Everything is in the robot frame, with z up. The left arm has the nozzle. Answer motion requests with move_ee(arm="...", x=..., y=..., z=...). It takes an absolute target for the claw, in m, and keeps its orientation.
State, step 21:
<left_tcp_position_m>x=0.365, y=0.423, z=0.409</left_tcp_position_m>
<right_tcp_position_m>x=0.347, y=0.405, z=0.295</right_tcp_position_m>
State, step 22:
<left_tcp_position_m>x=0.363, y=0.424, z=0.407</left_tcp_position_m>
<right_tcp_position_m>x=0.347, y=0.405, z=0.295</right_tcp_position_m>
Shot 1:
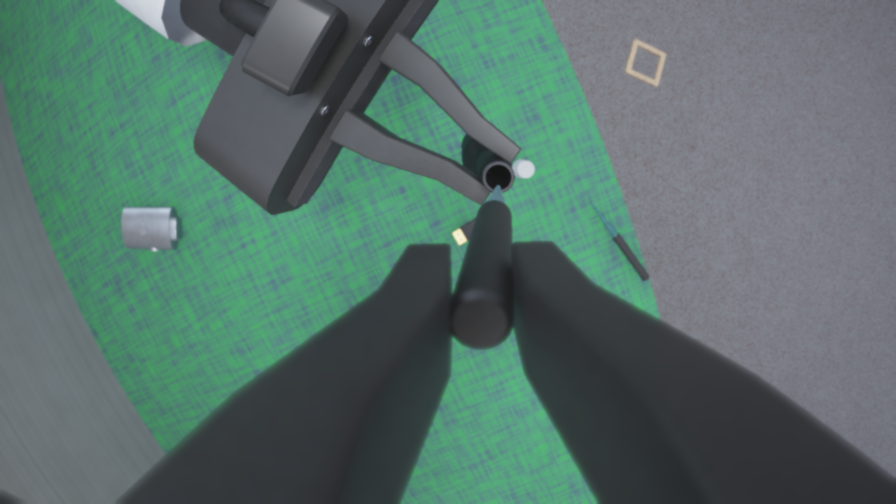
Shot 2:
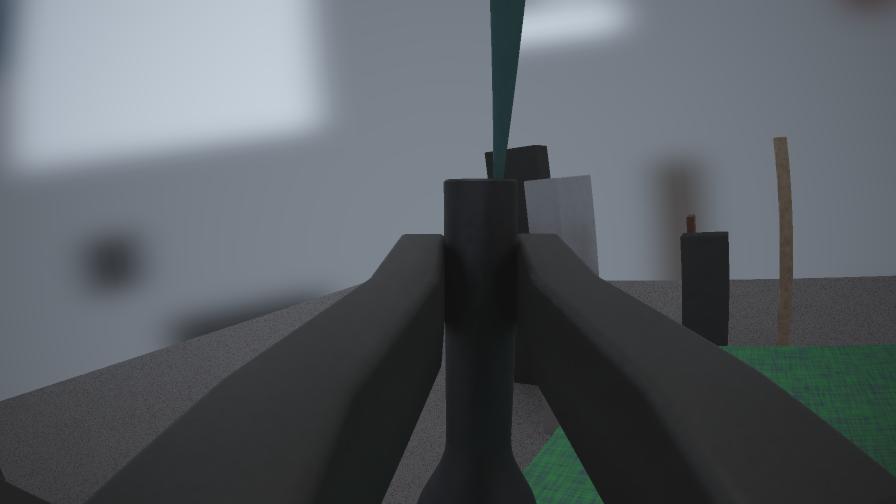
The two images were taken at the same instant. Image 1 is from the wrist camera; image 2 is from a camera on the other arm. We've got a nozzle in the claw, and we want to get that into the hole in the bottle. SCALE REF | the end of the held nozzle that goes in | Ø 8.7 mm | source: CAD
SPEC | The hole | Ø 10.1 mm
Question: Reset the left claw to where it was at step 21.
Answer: move_ee(arm="left", x=0.365, y=0.423, z=0.409)
